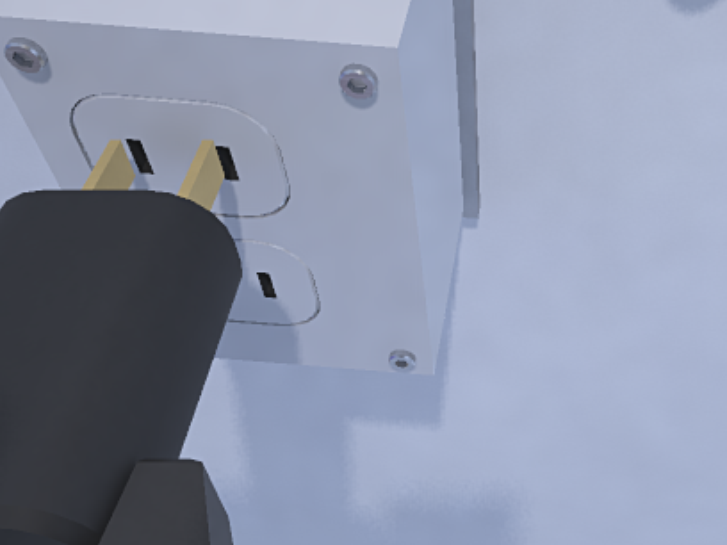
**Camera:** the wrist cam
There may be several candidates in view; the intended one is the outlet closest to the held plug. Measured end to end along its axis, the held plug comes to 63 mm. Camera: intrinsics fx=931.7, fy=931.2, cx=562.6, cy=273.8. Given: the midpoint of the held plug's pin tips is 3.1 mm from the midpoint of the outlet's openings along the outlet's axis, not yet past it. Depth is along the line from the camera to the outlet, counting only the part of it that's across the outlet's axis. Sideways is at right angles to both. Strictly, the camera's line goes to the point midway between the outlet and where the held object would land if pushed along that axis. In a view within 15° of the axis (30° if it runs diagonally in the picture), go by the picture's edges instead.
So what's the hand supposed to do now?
Tilt the held plug's back end 8° away from the camera, pivoting on its tip. Roll it 3° clockwise, as seen from its back end. Shift the held plug 0.0019 m right and 0.0032 m away from the camera. Then guide it straight in.
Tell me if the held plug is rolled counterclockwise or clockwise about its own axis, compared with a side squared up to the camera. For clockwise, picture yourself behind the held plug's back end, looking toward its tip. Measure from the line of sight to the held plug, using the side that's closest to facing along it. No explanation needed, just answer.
counterclockwise
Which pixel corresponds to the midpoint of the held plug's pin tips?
[169, 156]
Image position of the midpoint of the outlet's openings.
[183, 160]
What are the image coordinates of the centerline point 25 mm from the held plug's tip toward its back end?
[106, 283]
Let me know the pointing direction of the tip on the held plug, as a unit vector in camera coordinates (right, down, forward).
[0.00, -0.70, 0.71]
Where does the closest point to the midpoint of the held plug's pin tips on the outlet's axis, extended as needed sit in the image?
[176, 175]
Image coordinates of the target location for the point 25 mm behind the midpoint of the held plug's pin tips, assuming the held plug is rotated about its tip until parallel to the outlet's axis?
[103, 298]
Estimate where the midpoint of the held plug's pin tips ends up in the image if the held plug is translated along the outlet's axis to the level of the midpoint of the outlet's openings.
[176, 141]
